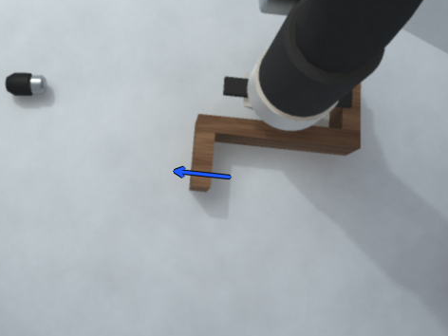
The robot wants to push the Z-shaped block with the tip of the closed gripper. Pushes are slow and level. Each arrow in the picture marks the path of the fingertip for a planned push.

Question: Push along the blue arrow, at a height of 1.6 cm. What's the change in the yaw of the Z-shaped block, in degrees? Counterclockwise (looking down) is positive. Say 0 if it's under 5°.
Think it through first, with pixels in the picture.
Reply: The push goes from (229, 177) to (175, 171).
In the picture, it goes mostly left.
The center of mass is at (274, 135).
The push's line passes below the center of mass.
Pushing left, below the center of mass, turns it clockwise.
Answer: -11
